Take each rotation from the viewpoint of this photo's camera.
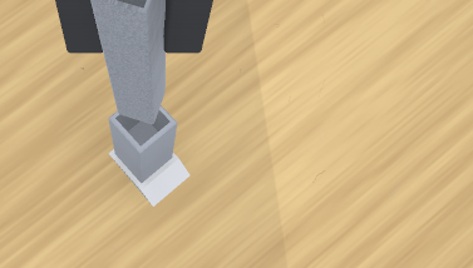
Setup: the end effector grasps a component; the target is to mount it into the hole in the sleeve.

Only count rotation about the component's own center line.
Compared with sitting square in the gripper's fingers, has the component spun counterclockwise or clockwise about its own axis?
clockwise
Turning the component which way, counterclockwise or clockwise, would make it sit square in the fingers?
counterclockwise
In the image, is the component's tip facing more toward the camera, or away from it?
away
